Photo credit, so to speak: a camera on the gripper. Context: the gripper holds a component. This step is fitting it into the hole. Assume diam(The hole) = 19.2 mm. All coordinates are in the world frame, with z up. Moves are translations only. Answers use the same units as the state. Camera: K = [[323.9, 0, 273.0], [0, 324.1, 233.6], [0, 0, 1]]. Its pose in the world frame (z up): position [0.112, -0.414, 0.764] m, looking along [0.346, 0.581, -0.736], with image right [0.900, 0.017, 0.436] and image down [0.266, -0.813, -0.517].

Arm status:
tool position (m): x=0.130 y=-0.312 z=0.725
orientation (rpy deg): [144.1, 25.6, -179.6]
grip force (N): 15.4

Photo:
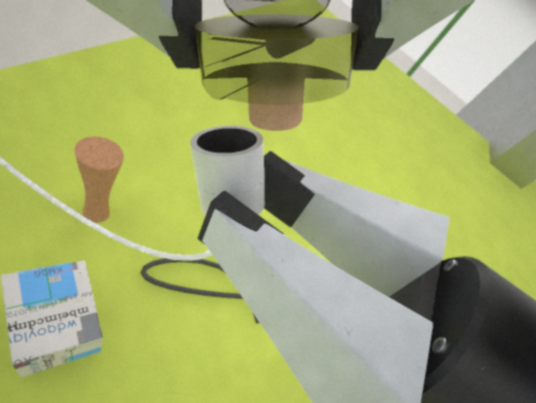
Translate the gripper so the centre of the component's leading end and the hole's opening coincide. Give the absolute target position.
x=0.118 y=-0.318 z=0.715

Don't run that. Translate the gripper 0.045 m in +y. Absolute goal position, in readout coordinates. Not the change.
x=0.130 y=-0.267 z=0.725

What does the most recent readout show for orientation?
[144.1, 25.6, -179.6]
